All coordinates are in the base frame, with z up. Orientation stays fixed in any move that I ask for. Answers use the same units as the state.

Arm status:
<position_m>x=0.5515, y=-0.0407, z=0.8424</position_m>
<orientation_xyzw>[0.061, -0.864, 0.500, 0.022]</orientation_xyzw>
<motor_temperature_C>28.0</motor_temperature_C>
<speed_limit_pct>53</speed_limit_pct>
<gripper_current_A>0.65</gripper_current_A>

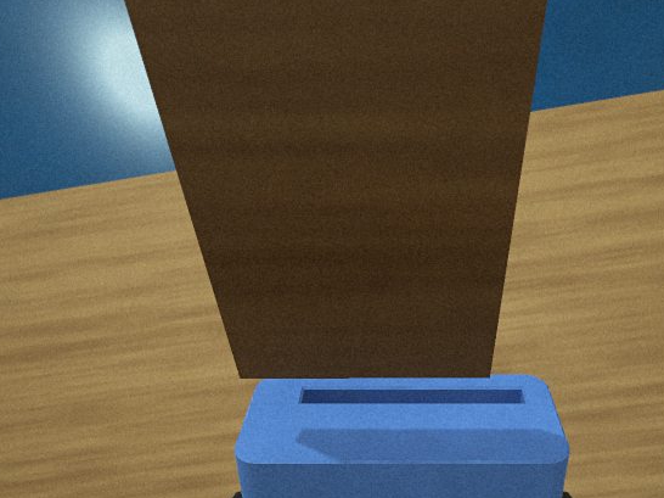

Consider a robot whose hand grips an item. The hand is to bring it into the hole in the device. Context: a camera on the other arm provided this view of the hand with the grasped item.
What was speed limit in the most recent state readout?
53%

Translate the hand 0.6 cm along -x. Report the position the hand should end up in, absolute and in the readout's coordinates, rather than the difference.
x=0.5455, y=-0.0407, z=0.8424
